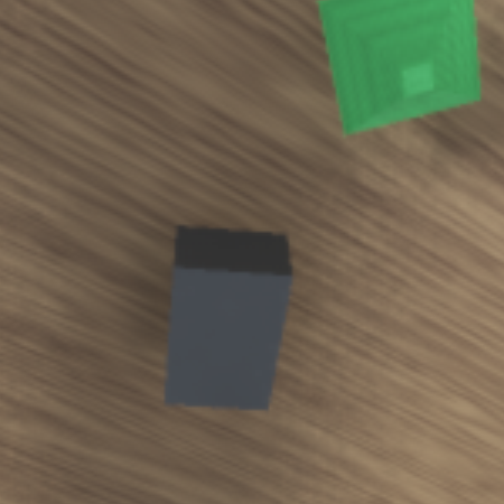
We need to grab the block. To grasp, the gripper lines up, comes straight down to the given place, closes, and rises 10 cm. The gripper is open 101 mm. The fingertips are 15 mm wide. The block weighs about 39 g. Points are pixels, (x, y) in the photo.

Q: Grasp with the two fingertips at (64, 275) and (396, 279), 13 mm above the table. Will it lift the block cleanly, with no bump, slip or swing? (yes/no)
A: yes
